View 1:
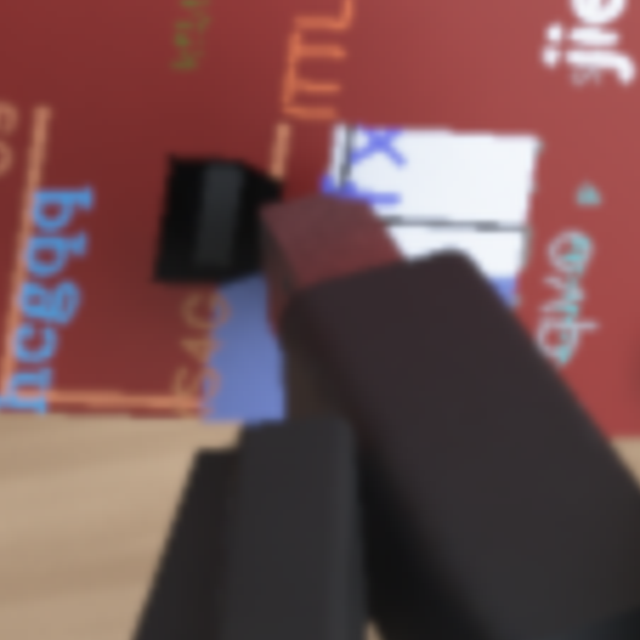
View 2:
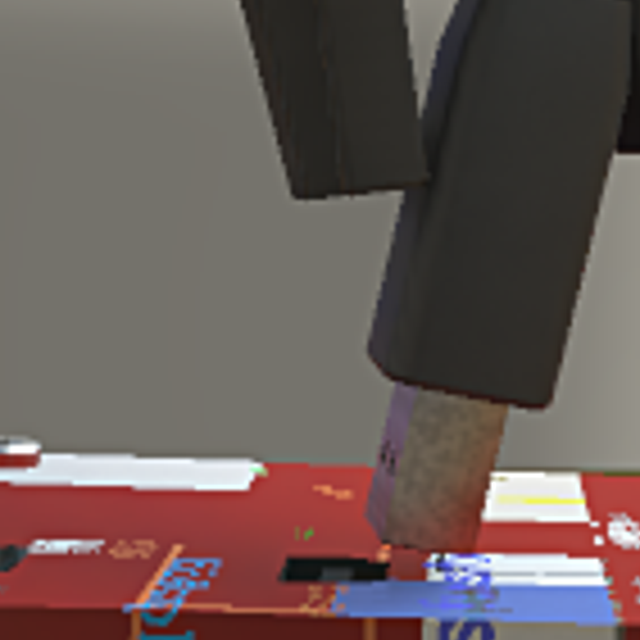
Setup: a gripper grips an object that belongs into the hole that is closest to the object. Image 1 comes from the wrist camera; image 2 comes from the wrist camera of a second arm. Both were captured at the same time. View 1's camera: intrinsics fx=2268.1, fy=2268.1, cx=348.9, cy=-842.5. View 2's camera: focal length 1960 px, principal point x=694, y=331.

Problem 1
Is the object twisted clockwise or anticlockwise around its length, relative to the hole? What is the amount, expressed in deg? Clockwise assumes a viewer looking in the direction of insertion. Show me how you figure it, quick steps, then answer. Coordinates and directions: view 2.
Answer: Across its leading end, its midline runs from x=371, y=530 to x=465, y=546
Matched to the hole, that would run from x=370, y=528 to x=466, y=549
So it's rolled about 12° anticlockwise
=> 12 degrees anticlockwise

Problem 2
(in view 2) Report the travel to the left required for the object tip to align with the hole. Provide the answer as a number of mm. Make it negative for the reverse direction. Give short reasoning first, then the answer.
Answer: Leading end at x=418, y=538, hole at x=335, y=569
Gap along the axis ≈ 2.6 mm
Pushed straight in, it lands at x=417, y=573
Its miss has a component of 81.8 px to the right
Scale that way ≈ 13.51 px/mm
Offset = 81.8 / 13.51 = 6.1 mm
=> 6.1

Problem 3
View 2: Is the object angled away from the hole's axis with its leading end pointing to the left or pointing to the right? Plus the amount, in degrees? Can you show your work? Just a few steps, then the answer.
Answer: Leading end at x=418, y=538
30 mm back along its center line: x=512, y=148
If it were straight, that would be at x=436, y=137
The difference has a component of 76.1 px to the right
At about 13.7 px/mm, that's 76.1 / 13.7 = 5.6 mm
Its back end leans asin(5.6 / 30) = 11° that way, so its leading end points to the left
=> 11 degrees left

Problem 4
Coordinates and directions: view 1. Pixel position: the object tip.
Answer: x=316, y=252

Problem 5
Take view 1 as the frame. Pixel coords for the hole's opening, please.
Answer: x=219, y=222

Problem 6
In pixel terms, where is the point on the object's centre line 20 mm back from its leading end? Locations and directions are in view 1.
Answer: x=431, y=438

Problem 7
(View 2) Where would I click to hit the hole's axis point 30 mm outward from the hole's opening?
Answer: x=351, y=168

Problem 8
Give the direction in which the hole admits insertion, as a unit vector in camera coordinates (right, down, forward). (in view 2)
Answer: [-0.06, 0.99, 0.11]

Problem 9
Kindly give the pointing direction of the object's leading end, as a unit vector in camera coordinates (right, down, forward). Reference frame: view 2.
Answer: [-0.24, 0.97, 0.08]

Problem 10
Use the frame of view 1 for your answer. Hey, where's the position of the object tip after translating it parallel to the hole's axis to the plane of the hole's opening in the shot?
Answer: x=311, y=231

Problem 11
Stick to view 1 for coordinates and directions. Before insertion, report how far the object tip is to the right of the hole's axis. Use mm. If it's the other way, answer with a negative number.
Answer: 5.6

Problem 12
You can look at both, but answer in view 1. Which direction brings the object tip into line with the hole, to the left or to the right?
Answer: Left
